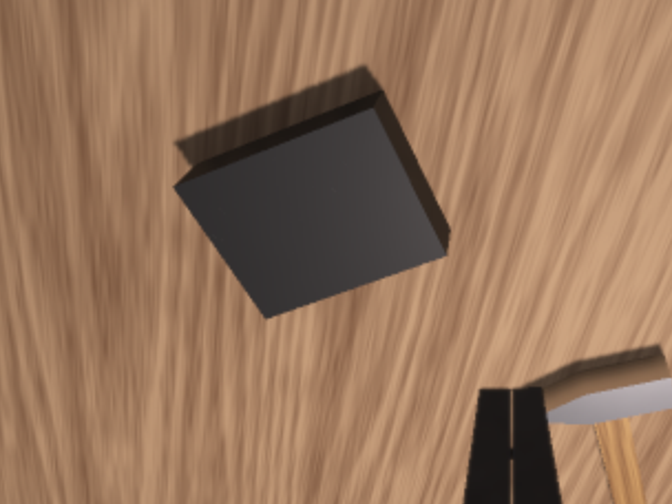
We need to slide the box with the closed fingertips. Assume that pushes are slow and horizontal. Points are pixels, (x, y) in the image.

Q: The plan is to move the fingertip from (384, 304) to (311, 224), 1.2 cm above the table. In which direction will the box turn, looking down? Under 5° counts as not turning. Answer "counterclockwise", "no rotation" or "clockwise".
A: clockwise
